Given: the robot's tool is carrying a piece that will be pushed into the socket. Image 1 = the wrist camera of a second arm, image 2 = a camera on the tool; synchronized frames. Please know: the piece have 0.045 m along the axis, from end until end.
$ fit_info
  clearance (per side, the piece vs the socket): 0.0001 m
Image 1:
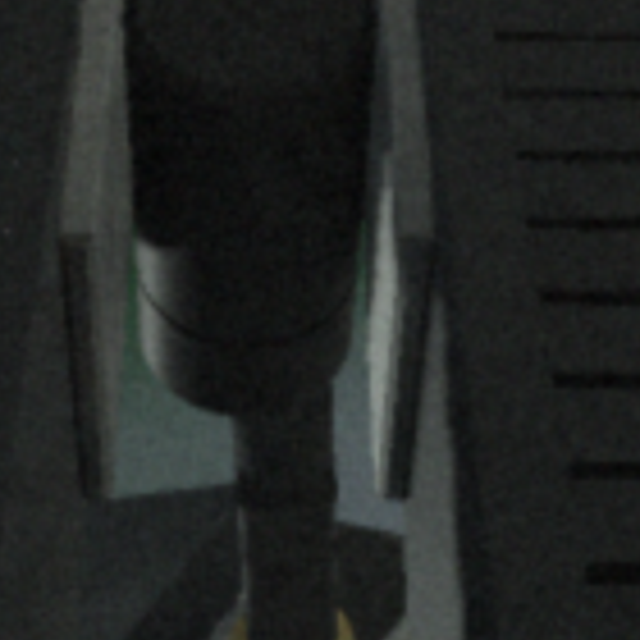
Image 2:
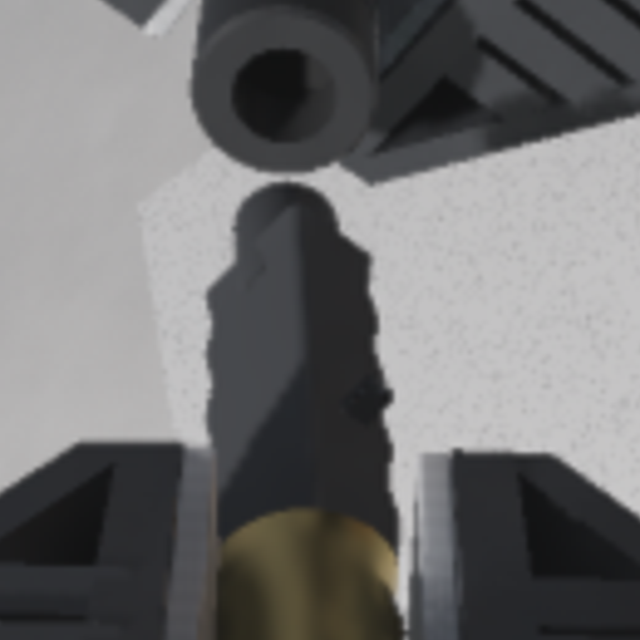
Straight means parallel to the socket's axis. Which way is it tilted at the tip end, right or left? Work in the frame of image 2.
left

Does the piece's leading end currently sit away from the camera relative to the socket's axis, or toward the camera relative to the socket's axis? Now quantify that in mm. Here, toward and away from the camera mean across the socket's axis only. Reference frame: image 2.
away, 3 mm

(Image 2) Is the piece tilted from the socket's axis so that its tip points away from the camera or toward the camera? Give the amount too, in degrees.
0°

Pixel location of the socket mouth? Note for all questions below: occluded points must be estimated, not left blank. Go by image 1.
(246, 329)

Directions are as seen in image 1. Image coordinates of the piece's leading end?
(281, 393)

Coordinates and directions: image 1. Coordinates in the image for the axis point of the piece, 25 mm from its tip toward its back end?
(290, 616)

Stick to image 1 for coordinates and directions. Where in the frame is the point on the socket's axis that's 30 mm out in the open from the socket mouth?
(243, 602)

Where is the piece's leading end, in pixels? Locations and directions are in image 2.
(285, 224)

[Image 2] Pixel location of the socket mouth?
(284, 96)

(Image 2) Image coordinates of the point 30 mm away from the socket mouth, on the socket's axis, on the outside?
(265, 414)

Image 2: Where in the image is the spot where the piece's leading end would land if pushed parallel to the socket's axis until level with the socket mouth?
(290, 140)

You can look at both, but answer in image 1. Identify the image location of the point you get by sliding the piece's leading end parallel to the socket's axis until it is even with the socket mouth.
(285, 296)

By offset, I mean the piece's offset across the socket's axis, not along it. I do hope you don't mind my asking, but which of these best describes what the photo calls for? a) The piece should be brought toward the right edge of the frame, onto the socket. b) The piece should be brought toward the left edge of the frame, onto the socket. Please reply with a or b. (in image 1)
b

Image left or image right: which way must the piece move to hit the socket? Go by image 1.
Image left

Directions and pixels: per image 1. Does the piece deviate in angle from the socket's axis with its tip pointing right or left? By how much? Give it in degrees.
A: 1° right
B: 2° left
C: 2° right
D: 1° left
B
